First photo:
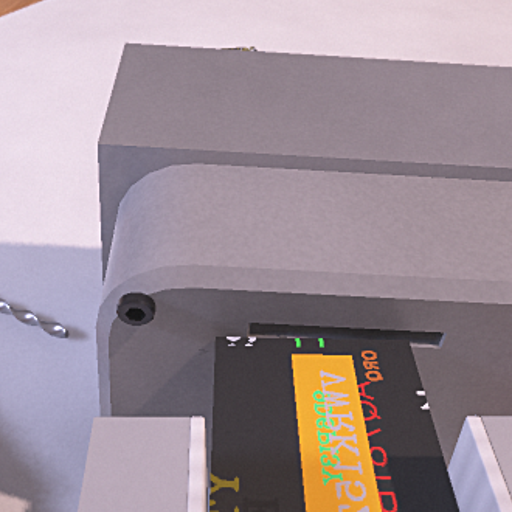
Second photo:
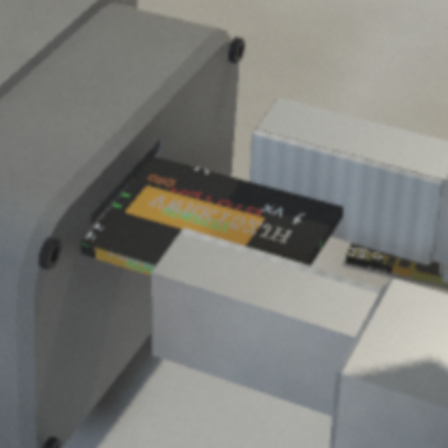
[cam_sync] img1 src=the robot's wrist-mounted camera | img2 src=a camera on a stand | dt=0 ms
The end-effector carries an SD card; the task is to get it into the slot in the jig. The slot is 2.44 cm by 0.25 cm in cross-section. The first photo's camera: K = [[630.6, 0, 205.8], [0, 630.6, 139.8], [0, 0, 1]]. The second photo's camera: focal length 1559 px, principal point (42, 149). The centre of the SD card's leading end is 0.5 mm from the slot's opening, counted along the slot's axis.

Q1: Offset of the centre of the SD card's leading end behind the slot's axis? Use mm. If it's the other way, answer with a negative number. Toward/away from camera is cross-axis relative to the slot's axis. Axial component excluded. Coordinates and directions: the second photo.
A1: -2.8
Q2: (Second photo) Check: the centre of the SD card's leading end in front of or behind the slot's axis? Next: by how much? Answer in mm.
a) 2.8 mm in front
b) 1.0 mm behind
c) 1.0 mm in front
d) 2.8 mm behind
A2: a
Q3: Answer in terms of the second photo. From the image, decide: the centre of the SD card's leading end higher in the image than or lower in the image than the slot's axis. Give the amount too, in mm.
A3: 3.5 mm lower
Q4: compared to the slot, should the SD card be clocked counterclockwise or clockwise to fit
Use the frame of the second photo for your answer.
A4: clockwise
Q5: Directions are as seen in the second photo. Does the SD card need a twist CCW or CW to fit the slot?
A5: It needs a 5° twist CW.
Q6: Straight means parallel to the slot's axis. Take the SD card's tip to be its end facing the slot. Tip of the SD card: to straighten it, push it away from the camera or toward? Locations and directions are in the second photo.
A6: Toward
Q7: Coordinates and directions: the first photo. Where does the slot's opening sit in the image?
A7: (346, 335)
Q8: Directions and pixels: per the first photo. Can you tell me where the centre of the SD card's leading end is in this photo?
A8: (310, 342)
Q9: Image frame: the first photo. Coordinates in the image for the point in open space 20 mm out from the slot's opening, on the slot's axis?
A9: (381, 499)
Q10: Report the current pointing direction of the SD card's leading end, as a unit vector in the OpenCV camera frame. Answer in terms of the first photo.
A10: [0.04, -0.52, 0.85]
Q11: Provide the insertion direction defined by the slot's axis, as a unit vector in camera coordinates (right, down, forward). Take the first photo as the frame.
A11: [0.01, -0.56, 0.83]
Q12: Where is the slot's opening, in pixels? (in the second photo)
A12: (127, 182)
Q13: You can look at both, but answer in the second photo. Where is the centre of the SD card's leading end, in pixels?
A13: (117, 203)
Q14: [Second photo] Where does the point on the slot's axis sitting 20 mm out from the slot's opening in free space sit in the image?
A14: (247, 217)
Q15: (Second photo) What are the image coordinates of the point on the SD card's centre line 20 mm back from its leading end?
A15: (236, 237)
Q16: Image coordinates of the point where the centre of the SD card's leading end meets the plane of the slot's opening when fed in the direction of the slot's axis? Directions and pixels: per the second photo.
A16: (114, 202)
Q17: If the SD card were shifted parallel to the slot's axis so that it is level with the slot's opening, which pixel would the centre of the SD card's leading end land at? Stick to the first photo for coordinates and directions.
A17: (310, 339)
